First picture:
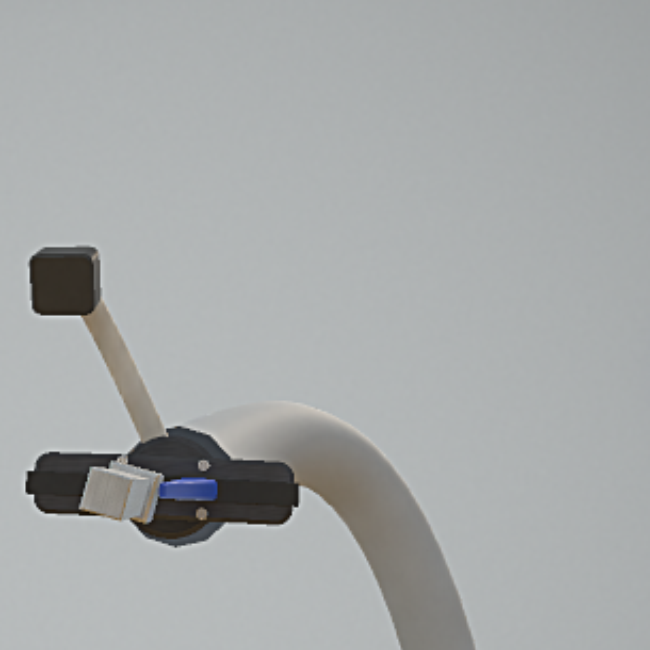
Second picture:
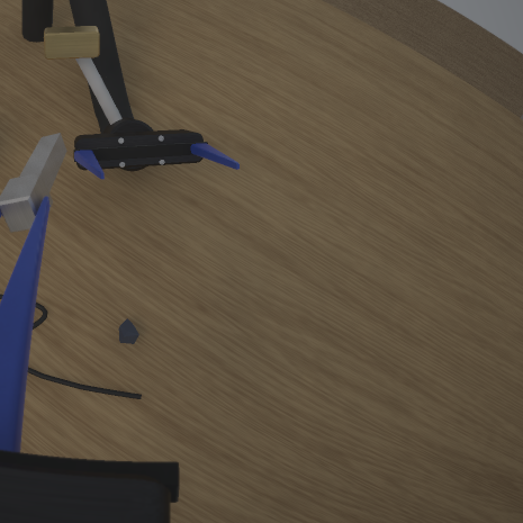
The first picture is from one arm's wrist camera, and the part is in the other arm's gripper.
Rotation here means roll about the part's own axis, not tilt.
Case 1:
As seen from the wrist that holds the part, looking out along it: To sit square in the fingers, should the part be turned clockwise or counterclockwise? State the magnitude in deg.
14° clockwise

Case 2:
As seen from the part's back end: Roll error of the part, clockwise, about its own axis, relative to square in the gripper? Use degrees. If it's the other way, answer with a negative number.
-14

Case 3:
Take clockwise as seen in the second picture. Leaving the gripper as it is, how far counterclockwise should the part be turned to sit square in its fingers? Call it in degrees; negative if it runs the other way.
-14

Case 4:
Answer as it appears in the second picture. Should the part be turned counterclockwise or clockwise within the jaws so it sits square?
Clockwise

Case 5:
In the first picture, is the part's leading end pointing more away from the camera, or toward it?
Toward
